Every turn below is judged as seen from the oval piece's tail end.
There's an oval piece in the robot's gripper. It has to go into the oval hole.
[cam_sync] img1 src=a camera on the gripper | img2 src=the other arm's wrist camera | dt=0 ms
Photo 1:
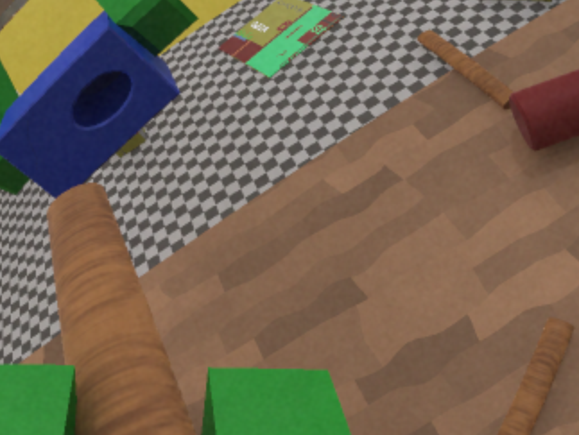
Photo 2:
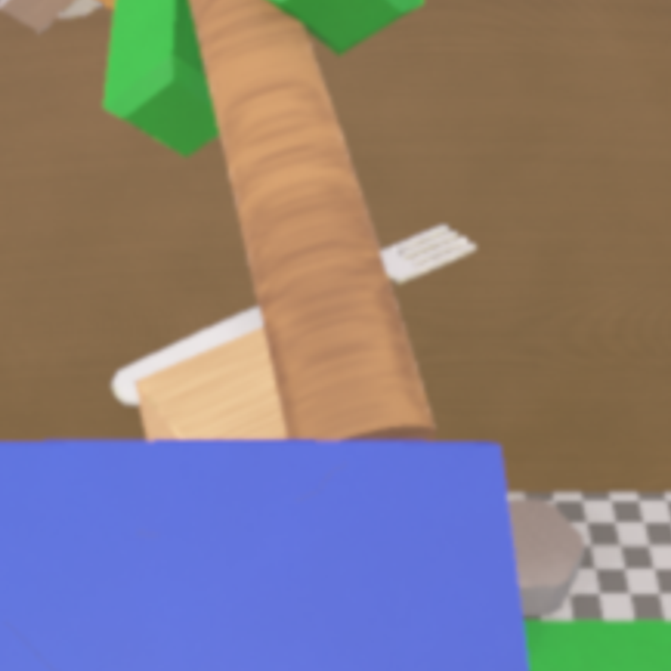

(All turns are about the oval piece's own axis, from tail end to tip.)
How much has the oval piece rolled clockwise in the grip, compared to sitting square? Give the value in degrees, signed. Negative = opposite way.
-28

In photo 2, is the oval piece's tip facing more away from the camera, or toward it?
Toward
